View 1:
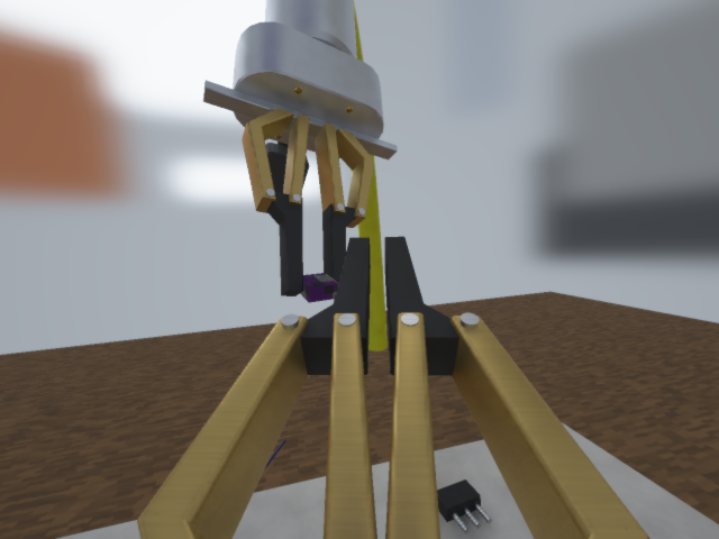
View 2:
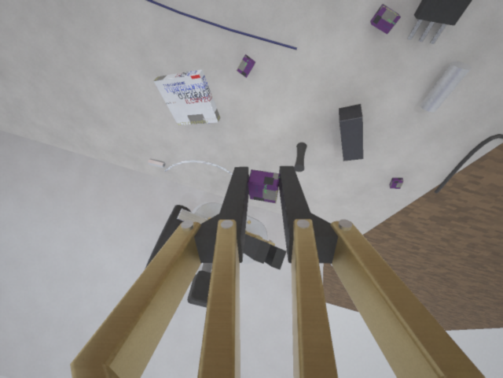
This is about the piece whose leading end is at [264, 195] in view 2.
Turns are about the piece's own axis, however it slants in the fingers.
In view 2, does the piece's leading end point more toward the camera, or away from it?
Away
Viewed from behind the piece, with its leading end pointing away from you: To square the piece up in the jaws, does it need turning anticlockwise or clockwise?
Anticlockwise
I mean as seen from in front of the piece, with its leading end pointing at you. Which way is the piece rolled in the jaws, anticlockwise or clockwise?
Anticlockwise
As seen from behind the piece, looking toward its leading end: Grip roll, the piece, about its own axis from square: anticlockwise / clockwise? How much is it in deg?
Clockwise, 11.2°
